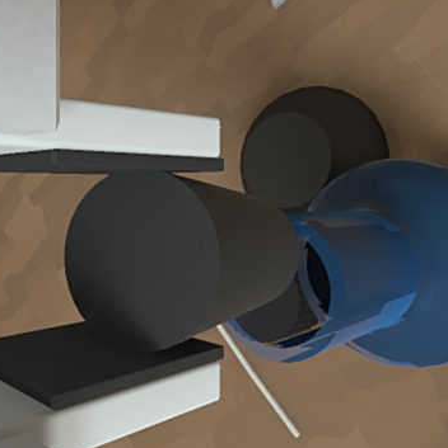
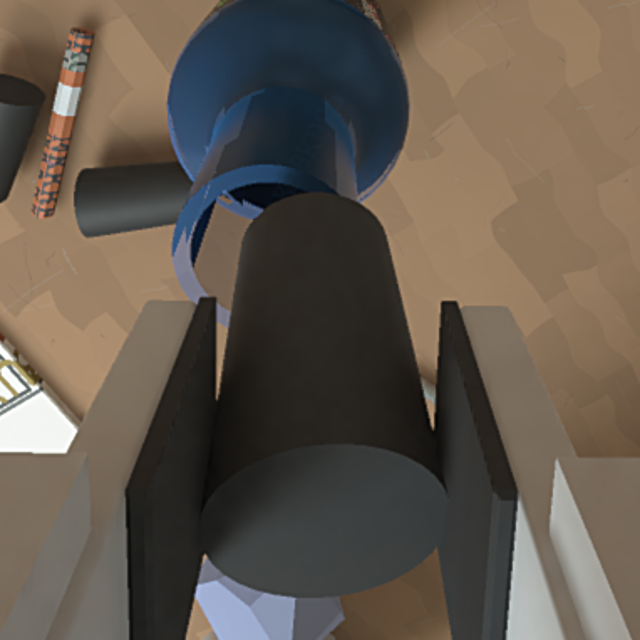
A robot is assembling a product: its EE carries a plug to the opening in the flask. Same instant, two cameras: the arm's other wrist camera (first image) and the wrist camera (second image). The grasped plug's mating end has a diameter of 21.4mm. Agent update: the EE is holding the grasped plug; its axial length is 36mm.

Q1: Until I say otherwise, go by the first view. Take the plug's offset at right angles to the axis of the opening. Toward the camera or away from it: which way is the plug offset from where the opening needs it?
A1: Away

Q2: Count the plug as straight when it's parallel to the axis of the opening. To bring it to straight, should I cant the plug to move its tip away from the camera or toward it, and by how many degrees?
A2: Tip toward the camera, 12°

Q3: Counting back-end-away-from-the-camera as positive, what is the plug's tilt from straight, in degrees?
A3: -12 degrees
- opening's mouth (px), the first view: [272, 286]
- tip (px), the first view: [243, 250]
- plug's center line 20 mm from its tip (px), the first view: [194, 254]
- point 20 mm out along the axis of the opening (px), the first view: [207, 300]
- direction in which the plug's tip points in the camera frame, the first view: [0.53, 0.07, 0.84]
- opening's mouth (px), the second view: [267, 253]
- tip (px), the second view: [315, 252]
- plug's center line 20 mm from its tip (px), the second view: [320, 375]
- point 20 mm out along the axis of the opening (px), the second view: [254, 341]
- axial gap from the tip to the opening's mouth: 5.1 mm
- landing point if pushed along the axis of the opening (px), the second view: [315, 234]
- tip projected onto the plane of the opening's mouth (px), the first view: [258, 248]

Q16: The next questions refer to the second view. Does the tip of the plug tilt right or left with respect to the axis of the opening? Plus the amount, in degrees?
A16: 4° left

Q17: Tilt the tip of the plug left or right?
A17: Right

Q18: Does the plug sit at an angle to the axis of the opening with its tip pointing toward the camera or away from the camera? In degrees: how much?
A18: 11° toward

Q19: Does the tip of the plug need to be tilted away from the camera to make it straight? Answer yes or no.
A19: yes

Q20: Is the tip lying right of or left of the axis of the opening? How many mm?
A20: 6.5 mm right

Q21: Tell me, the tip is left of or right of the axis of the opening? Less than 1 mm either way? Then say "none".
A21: right
